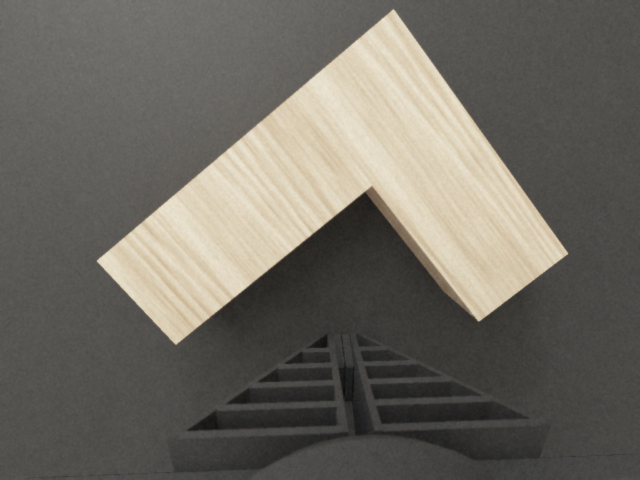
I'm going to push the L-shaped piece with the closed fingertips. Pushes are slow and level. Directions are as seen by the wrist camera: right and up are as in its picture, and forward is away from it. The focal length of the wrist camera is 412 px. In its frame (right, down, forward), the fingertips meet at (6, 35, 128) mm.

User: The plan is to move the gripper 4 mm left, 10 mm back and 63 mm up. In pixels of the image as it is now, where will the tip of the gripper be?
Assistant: (329, 140)

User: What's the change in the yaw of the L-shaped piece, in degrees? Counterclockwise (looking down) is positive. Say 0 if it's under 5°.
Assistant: -19

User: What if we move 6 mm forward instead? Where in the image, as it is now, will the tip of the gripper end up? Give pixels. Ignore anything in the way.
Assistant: (339, 346)

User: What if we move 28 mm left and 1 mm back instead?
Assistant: (248, 352)

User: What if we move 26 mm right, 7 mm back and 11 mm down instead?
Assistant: (430, 394)
